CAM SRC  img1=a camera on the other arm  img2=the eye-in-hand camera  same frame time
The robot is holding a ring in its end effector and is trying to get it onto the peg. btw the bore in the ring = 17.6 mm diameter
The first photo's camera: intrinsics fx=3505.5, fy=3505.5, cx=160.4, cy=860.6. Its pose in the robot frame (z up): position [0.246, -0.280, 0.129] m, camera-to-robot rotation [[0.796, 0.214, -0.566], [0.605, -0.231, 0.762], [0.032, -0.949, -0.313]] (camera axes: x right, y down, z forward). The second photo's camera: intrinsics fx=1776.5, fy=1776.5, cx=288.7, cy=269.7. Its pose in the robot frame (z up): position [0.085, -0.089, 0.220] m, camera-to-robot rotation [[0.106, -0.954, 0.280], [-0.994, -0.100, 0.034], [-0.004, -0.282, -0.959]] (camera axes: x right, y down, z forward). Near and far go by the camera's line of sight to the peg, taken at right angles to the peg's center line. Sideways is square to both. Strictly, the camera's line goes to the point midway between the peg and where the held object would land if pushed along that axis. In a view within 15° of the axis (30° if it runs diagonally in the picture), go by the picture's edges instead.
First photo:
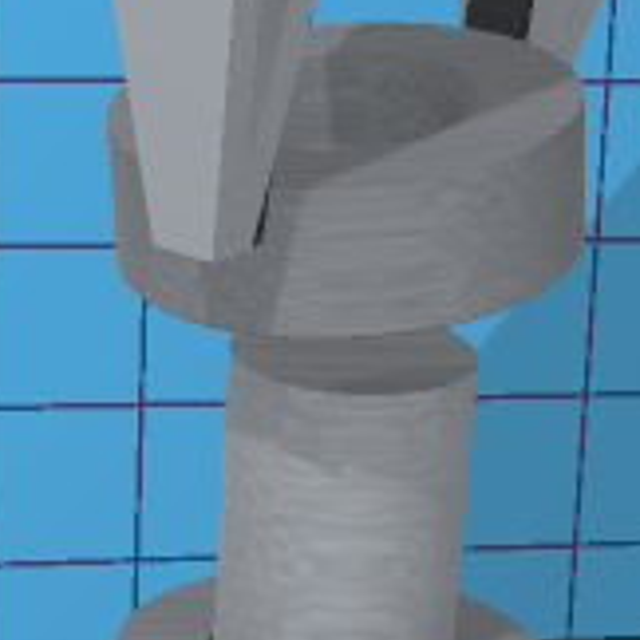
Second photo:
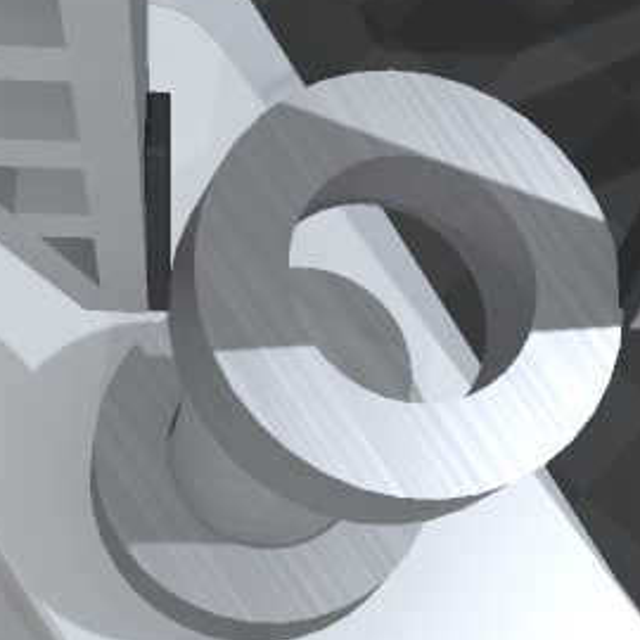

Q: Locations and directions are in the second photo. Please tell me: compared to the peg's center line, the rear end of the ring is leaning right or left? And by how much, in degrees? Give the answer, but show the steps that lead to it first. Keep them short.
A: Leading end at [372, 318]
10 mm back along its center line: [415, 276]
If it were straight, that would be at [399, 266]
The difference has a component of 18.6 px right
At about 14.91 px/mm, that's 18.6 / 14.91 = 1.2 mm
Its rear end leans asin(1.2 / 10) = 7° that way, so its leading end points left
So: 7° right

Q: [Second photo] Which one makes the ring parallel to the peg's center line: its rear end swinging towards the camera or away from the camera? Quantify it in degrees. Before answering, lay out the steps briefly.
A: Leading end at [372, 318]
10 mm back along its center line: [415, 276]
If it were straight, that would be at [399, 266]
The difference has a component of 1.4 px towards the camera
At about 13.5 px/mm, that's 1.4 / 13.5 = 0.1 mm
Its rear end leans asin(0.1 / 10) = 1° that way, so its leading end points away from the camera
So: 1° away

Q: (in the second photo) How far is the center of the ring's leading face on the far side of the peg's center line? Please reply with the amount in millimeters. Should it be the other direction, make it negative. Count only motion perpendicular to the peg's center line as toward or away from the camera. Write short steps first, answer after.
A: The second photo: leading end at [372, 318], peg at [304, 368]
The first photo: leading end at [350, 247], peg at [353, 350]
Let g be the gap along the axis, d the offset away from the second photo's camera, and s the offset to the right in the second photo
s ≈ 2.8 mm
In the second photo it looks 5.3 mm out along the axis: 0.35 g + 0.93 d - 0.03 s = 5.3
In the first photo it looks 6.6 mm out along the axis: 0.94 g - 0.27 d - 0.2 s = 6.6
Solving: g = 8.4 mm, d = 2.6 mm
So: 2.6

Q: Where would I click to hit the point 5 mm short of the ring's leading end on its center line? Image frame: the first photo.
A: [347, 174]

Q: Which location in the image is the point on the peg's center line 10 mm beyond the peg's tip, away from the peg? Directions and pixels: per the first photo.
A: [364, 205]

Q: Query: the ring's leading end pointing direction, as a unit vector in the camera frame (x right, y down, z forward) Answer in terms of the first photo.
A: [0.07, 0.85, 0.52]

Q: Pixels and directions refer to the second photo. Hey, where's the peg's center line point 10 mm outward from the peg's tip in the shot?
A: [325, 322]

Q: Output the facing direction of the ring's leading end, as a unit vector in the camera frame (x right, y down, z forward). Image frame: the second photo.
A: [-0.25, 0.31, 0.92]

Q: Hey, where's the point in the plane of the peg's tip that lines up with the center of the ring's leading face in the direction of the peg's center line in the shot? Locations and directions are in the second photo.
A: [352, 356]

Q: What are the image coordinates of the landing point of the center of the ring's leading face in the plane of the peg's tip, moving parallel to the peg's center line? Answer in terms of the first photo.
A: [341, 369]

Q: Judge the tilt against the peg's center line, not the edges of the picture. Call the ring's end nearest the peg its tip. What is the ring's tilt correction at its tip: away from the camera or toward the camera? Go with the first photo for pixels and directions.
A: The tip needs 4° toward the camera.
